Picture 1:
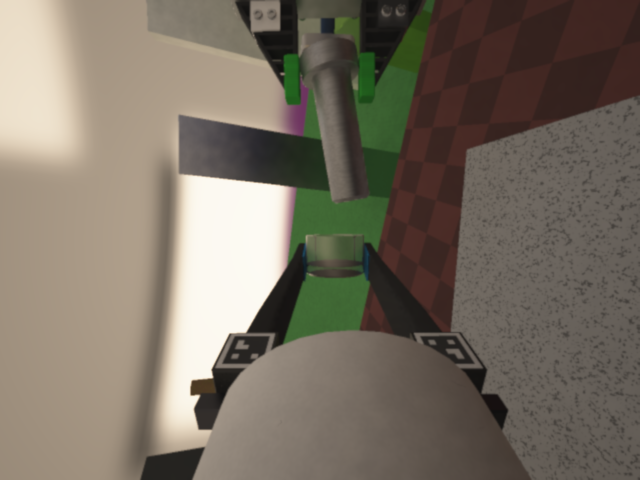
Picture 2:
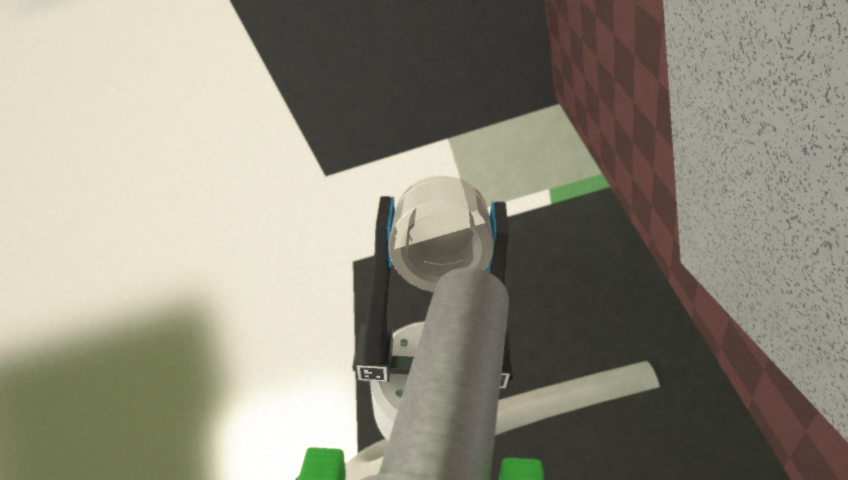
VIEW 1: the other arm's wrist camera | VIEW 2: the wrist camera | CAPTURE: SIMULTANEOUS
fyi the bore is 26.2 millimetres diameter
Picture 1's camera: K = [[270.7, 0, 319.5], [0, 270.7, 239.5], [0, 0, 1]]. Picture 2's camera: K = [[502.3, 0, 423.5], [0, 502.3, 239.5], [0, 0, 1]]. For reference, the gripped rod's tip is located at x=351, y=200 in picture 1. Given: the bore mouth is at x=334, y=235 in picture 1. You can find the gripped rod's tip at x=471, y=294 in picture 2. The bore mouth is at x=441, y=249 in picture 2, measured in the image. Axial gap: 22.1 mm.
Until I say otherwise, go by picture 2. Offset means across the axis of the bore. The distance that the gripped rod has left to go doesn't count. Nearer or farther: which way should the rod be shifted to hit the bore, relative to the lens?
Nearer
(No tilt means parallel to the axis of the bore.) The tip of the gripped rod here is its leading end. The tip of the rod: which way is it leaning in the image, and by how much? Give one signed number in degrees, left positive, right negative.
-10°
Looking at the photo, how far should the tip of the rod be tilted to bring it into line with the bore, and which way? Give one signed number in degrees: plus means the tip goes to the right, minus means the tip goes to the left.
-10°
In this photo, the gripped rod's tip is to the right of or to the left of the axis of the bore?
right
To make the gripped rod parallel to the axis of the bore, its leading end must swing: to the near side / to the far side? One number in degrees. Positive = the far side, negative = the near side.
+3
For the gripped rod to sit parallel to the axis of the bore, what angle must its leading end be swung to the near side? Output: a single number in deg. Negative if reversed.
-3
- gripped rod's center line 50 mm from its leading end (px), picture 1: x=338, y=120
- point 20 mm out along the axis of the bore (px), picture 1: x=334, y=204
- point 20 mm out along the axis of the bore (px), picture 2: x=440, y=280
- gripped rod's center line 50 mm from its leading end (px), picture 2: x=446, y=419
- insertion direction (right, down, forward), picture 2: [0.04, -0.49, 0.87]
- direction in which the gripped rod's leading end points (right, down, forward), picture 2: [0.20, -0.53, 0.83]
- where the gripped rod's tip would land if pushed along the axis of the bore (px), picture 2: x=469, y=258
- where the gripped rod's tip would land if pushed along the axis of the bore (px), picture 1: x=351, y=235
